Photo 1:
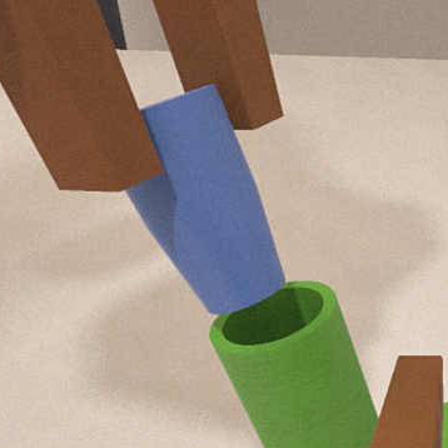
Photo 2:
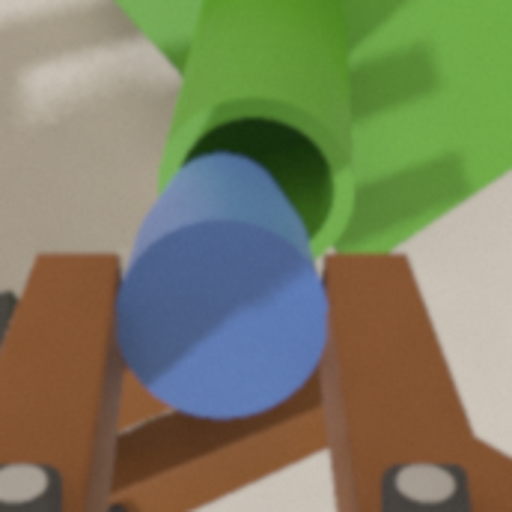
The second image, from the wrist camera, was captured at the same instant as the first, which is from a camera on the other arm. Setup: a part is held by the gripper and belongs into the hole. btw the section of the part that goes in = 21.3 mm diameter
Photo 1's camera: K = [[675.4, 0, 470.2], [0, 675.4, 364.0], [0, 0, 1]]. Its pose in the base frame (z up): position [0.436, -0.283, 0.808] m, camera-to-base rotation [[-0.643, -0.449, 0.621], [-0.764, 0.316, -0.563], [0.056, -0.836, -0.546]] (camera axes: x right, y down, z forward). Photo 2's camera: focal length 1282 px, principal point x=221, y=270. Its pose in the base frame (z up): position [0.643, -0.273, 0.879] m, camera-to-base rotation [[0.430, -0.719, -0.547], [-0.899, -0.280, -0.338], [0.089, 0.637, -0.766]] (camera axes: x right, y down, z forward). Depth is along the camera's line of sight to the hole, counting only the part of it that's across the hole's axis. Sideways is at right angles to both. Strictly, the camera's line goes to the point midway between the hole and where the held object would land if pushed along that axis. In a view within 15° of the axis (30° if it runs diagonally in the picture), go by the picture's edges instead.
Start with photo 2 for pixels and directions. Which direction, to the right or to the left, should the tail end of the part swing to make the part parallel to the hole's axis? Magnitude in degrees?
left, 3°
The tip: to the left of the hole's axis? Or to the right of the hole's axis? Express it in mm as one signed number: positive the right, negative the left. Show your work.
Tip at x=221, y=214, hole at x=255, y=190
Gap along the axis ≈ 7.7 mm
Pushed straight in, it lands at x=225, y=189
Its miss has a component of 29.9 px to the left
Scale that way ≈ 7.24 px/mm
Offset = 29.9 / 7.24 = 4.1 mm
Answer: -4.1
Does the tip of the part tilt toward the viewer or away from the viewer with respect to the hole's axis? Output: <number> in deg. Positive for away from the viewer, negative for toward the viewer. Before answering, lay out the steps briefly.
Tip at x=221, y=214
30 mm back along its center line: x=221, y=296
If it were straight, that would be at x=204, y=334
The difference has a component of 37.3 px toward the viewer
At about 7.69 px/mm, that's 37.3 / 7.69 = 4.9 mm
Its tail end leans asin(4.9 / 30) = 9° that way, so its tip points away from the viewer
Answer: 9
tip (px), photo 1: x=247, y=294
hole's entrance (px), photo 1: x=273, y=314
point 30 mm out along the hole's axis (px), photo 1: x=216, y=179
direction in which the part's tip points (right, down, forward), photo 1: [0.29, 0.83, 0.47]
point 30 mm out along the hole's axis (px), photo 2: x=244, y=301
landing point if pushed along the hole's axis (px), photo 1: x=260, y=325
